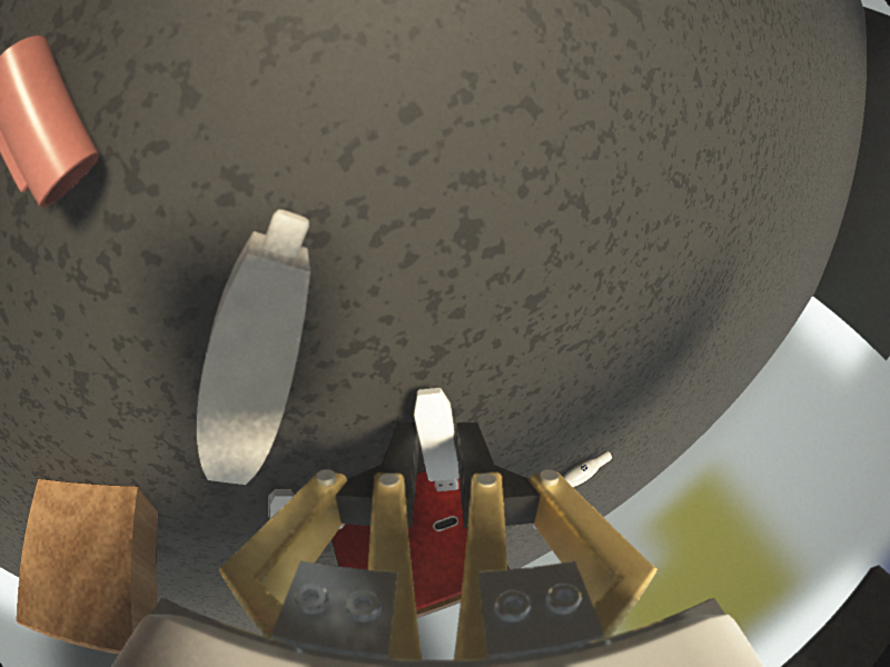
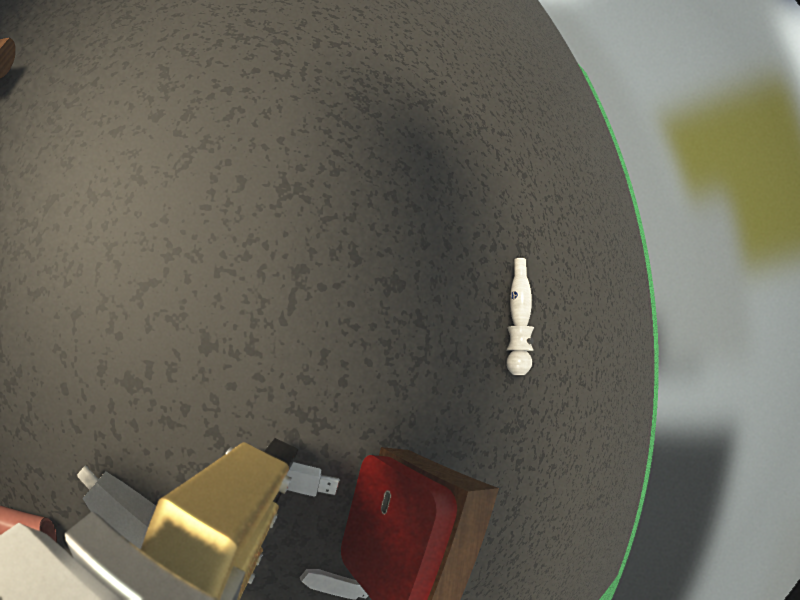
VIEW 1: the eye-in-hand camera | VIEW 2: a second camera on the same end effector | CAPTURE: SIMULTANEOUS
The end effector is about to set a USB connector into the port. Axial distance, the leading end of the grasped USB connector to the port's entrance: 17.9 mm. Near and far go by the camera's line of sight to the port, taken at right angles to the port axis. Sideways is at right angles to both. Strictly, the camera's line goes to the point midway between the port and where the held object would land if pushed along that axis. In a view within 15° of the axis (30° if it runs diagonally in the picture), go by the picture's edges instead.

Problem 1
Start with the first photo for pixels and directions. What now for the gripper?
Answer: Swing the USB connector's back end 9 deg right and 17 deg closer to the camera, pivoting on its leading end. Twist it 22 deg counterclockwise, as seen from its back end. Move the USB connector 7.2 mm closer to the camera. Then guide it straight in.
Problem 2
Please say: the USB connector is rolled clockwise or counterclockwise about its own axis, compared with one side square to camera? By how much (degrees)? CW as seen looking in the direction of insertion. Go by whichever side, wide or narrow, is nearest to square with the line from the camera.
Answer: clockwise, 8 deg
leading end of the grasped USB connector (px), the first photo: (447, 488)
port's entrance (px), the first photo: (445, 523)
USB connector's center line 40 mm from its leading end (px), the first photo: (429, 395)
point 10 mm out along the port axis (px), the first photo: (446, 514)
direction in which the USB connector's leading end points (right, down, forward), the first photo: [0.14, 0.93, 0.33]
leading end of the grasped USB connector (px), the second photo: (337, 486)
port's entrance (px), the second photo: (385, 502)
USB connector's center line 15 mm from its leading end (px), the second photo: (297, 477)
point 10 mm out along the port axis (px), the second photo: (362, 502)
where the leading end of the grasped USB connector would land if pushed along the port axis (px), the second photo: (379, 489)
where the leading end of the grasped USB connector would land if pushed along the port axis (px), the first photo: (446, 507)
